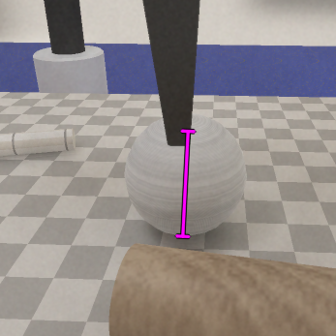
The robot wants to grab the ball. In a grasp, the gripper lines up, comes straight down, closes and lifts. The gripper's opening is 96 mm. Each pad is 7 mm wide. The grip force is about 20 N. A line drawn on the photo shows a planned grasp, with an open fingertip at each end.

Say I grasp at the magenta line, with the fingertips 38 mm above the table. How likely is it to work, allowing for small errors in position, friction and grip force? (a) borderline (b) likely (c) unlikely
b
